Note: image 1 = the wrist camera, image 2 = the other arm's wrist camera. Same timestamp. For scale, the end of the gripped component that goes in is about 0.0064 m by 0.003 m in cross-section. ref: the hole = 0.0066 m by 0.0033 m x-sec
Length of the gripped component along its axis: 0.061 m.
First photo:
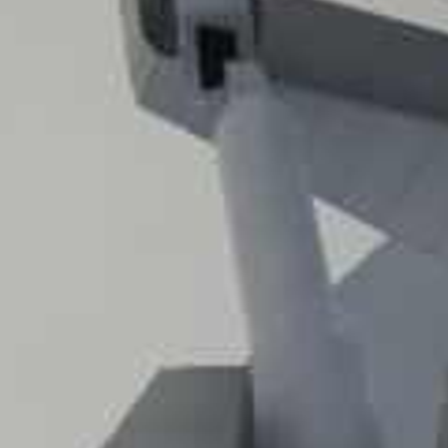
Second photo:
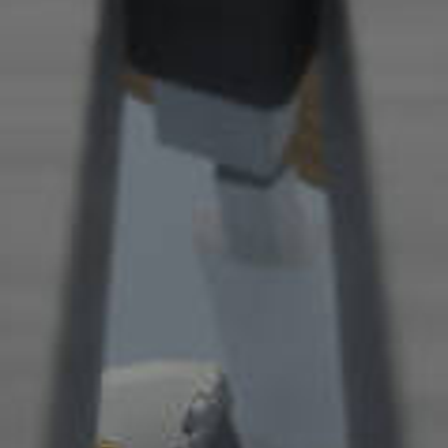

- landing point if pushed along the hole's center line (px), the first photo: (243, 80)
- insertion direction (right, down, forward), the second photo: [-0.01, -0.79, -0.61]
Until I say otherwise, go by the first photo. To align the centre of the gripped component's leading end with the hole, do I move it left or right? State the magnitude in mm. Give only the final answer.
1.8 mm left
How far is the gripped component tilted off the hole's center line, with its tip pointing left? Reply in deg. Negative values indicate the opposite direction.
1
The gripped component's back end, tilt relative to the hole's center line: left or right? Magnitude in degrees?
1° right
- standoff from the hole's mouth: 0.7 mm
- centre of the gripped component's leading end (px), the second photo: (247, 170)
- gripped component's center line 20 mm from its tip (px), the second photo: (285, 346)
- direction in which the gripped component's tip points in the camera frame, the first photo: [-0.19, -0.84, 0.51]
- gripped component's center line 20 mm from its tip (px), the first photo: (283, 280)
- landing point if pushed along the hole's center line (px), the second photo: (247, 164)
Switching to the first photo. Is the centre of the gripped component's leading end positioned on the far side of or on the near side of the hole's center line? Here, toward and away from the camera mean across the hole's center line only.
far side
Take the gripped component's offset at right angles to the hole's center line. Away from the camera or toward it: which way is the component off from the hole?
away
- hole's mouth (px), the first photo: (218, 57)
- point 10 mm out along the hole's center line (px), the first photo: (229, 133)
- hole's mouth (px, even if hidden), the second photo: (226, 135)
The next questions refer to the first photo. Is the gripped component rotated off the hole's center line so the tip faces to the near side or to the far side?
near side
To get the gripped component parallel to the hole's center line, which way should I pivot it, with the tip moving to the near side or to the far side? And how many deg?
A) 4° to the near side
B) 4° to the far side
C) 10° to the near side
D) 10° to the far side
D
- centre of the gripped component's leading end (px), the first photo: (244, 85)
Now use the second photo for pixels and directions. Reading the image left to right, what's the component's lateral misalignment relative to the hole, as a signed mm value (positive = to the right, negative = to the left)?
+1.5 mm
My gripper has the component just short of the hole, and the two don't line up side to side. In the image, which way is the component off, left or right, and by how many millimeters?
Right, 1.5 mm
